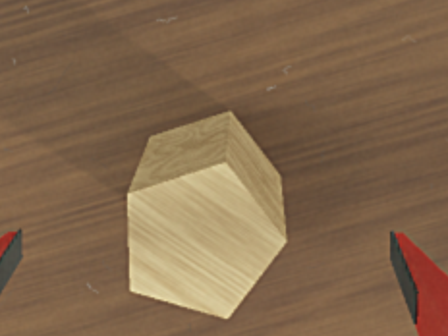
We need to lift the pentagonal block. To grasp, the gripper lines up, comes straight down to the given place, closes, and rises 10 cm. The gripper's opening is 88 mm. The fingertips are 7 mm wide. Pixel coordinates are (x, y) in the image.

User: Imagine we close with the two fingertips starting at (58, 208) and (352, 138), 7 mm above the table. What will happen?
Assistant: It's held firmly, and lifts cleanly.
